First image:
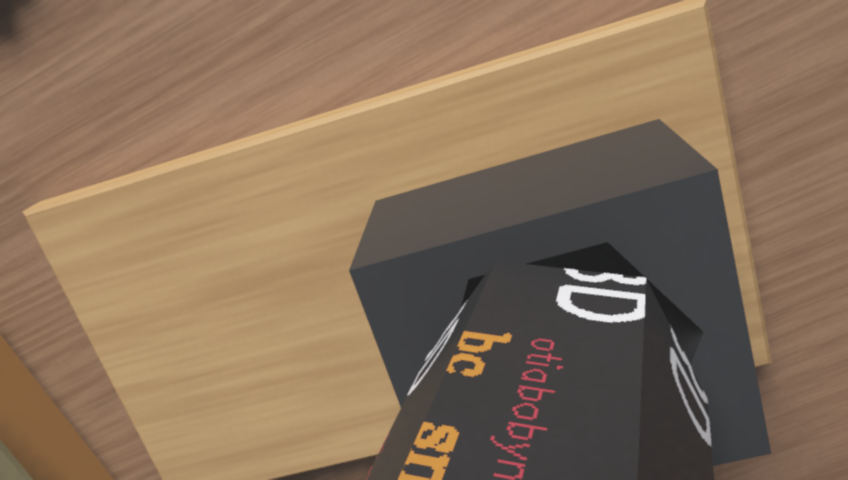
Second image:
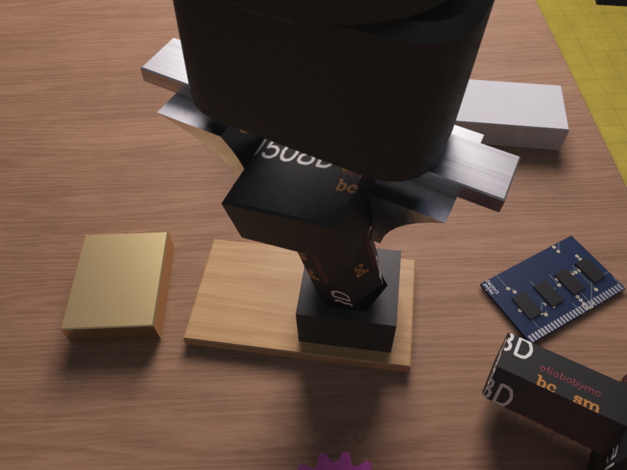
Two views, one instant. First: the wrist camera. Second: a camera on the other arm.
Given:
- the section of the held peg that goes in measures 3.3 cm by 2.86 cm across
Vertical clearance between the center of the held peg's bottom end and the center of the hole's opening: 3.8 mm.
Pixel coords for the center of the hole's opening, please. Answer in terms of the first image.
(566, 365)

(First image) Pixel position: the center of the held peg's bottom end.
(560, 376)

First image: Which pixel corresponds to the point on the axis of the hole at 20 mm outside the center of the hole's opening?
(591, 467)

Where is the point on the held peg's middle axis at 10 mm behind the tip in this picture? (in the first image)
(549, 428)

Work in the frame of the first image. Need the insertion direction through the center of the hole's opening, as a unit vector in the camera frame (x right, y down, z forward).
[0.06, -0.35, 0.93]

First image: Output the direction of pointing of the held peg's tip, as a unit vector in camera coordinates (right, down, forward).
[0.28, -0.41, 0.87]

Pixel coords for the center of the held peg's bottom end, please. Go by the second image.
(348, 274)

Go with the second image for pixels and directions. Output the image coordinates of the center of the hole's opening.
(350, 281)

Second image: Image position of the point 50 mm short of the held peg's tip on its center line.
(321, 203)

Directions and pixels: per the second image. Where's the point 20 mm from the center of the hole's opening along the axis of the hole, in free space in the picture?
(351, 256)

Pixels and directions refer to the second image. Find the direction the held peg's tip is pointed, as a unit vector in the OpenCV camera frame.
[0.26, 0.60, 0.76]

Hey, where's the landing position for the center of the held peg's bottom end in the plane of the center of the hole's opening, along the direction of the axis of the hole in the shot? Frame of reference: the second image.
(348, 279)

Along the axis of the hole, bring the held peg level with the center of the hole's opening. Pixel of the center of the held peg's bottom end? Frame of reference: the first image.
(557, 359)

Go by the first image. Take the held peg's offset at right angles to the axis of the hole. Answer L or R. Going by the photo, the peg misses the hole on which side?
L

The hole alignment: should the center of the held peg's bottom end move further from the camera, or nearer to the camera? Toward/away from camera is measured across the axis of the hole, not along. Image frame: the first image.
Further

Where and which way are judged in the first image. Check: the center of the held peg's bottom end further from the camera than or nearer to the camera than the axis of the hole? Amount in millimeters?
Nearer, 1 mm

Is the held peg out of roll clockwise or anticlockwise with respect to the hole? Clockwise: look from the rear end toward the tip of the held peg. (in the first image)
Clockwise

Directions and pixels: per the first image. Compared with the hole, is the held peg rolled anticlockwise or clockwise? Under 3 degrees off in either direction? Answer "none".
Clockwise

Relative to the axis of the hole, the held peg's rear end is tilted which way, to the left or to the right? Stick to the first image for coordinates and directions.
Left

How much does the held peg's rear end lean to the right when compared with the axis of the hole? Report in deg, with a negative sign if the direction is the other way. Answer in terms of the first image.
-13

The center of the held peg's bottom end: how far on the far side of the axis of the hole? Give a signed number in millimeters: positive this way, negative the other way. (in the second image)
1
